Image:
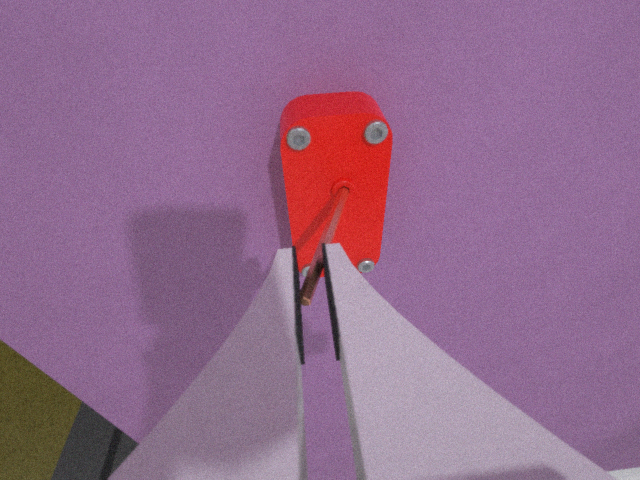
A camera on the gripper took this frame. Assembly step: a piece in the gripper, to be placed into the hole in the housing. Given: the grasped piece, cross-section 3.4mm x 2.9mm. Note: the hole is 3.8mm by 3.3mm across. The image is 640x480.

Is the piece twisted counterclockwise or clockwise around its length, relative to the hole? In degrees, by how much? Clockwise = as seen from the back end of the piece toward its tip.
counterclockwise, 0.7°
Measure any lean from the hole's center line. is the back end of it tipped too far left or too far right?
left
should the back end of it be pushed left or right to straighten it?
right
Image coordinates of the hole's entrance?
(343, 191)
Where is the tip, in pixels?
(344, 191)
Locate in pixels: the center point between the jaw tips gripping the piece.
(310, 259)
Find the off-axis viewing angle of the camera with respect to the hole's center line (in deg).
35.8°
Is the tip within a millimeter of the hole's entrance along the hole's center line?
yes
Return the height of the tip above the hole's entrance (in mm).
0.6 mm
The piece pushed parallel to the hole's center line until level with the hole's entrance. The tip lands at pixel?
(343, 190)
